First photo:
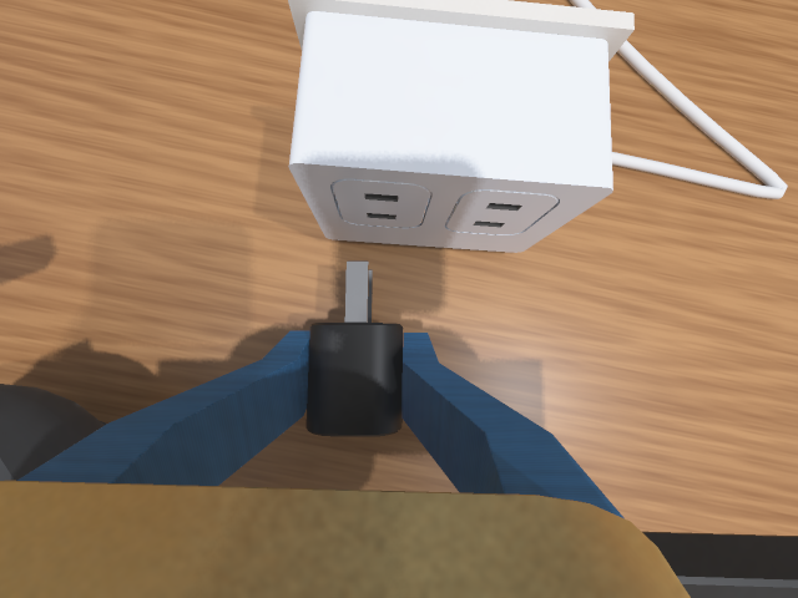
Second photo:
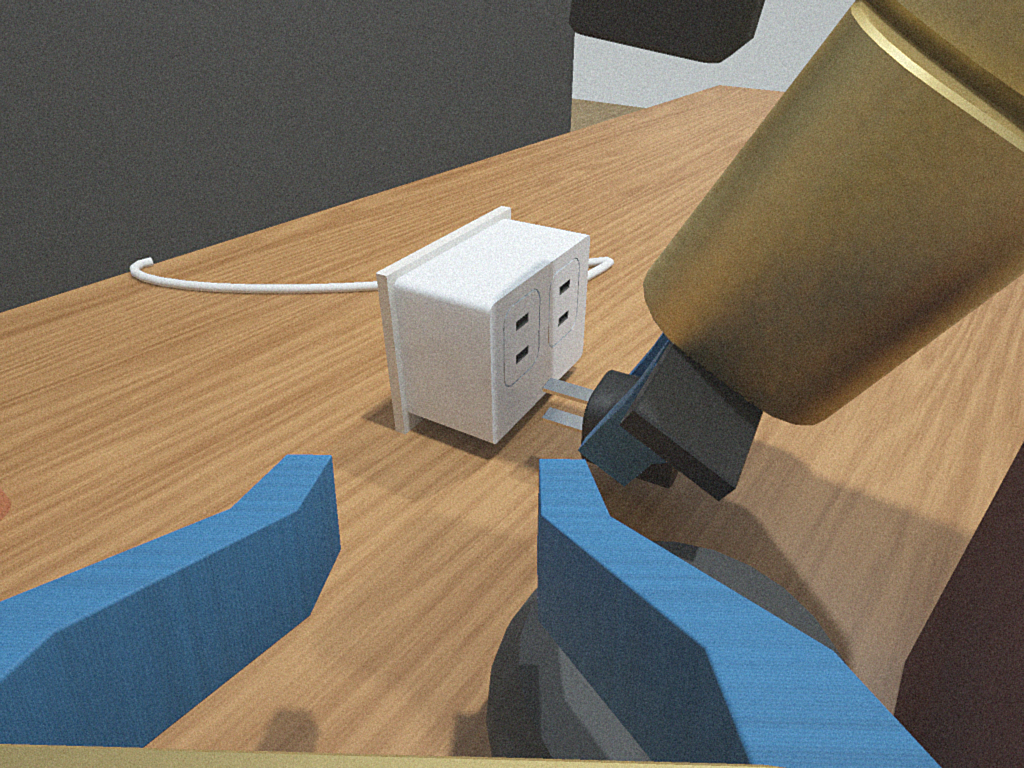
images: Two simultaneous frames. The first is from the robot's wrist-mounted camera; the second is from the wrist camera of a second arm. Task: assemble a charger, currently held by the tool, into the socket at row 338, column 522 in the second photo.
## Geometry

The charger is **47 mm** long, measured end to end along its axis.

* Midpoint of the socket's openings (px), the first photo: [381, 207]
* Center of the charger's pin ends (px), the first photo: [360, 265]
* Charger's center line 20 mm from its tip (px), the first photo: [359, 330]
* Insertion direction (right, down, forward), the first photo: [0.06, -0.99, 0.15]
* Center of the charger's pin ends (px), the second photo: [545, 399]
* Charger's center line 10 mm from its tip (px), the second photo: [572, 407]
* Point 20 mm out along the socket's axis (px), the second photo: [576, 353]
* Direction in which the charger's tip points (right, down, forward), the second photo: [-0.89, -0.27, 0.38]
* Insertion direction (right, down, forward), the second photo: [-0.86, -0.28, 0.43]
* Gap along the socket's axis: 12.4 mm
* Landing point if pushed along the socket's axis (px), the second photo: [513, 389]
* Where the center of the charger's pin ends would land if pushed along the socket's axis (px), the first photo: [363, 227]
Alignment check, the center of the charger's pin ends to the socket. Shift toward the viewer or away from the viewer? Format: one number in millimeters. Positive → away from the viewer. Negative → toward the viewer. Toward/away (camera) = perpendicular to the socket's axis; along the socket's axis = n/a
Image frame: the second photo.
-5.2
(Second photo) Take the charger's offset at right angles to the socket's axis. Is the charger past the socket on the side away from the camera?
Yes
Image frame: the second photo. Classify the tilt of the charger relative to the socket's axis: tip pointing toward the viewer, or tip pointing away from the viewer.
Toward
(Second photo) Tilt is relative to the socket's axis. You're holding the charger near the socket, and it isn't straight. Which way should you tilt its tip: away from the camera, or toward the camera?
away
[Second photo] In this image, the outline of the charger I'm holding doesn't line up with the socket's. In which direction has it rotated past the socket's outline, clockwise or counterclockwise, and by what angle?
Counterclockwise, 4°.
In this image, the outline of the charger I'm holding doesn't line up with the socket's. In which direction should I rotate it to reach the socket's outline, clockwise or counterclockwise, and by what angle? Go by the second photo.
Clockwise, 4°.
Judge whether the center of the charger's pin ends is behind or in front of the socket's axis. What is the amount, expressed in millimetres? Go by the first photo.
17.5 mm behind
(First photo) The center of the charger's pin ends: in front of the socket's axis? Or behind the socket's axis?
Behind
